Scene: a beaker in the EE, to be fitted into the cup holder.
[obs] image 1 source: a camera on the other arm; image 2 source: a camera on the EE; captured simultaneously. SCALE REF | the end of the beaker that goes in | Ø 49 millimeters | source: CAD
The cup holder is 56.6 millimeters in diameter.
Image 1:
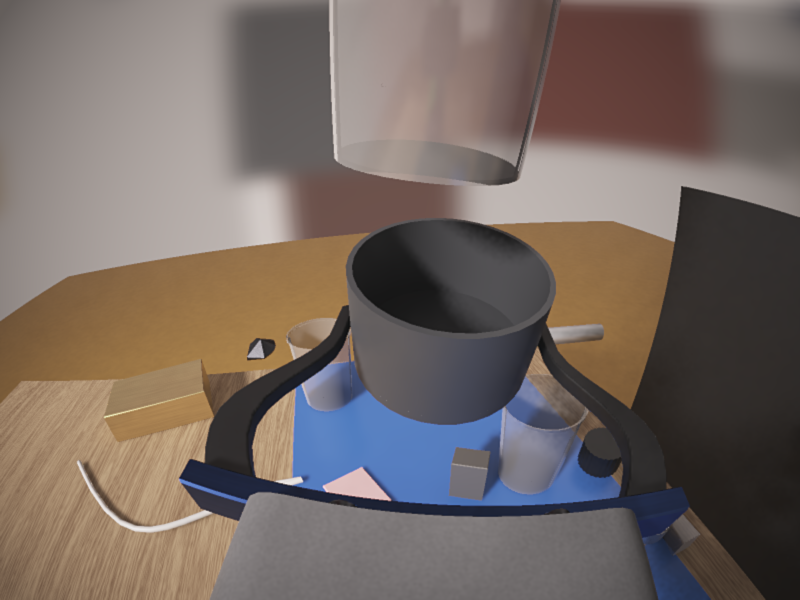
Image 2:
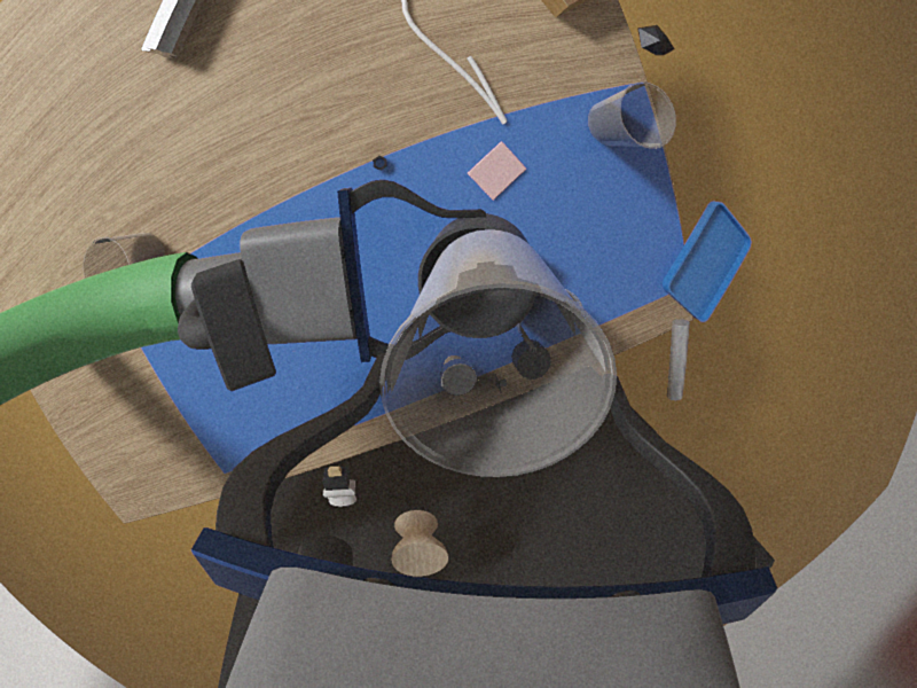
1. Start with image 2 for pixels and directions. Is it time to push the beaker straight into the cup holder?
Not yet. Swing the beaker's back end 4 deg to the left, pivoting on its tip. Shift the beaker 5.7 mm to the left and 9.9 mm away from the viewer. Then push it straight in.
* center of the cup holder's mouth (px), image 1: (452, 263)
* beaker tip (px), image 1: (428, 158)
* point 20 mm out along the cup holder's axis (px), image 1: (460, 198)
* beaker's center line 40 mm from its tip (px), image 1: (443, 10)
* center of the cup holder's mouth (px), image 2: (477, 284)
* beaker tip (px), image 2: (489, 286)
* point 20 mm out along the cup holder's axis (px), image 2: (474, 298)
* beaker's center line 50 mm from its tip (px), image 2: (495, 345)
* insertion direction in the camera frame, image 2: [0.09, -0.44, 0.89]
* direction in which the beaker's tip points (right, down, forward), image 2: [0.02, -0.48, 0.87]
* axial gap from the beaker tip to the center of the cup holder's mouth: 27.8 mm
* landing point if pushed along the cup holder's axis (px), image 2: (491, 267)
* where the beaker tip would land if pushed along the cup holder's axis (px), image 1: (422, 248)
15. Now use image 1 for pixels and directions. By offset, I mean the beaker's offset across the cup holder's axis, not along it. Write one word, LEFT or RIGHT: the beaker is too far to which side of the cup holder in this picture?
LEFT
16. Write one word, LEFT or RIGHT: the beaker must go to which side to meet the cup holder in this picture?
RIGHT
